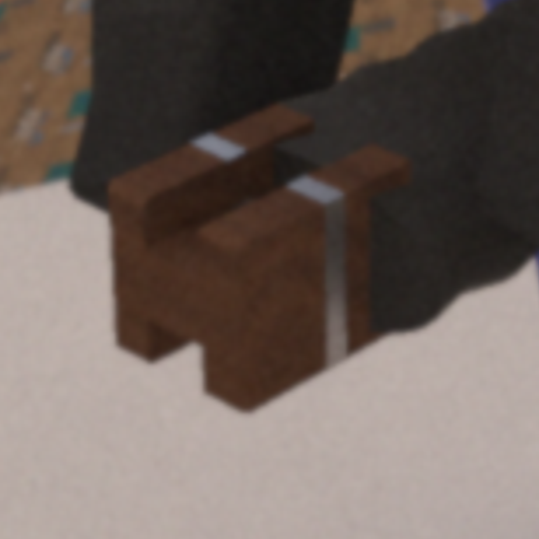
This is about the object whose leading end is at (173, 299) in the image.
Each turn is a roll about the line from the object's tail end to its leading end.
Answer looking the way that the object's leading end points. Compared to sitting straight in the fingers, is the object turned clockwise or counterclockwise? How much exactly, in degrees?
14.9° counterclockwise
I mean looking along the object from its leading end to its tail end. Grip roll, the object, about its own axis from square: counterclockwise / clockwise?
clockwise
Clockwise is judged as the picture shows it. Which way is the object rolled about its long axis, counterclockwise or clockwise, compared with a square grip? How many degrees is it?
14.9° clockwise
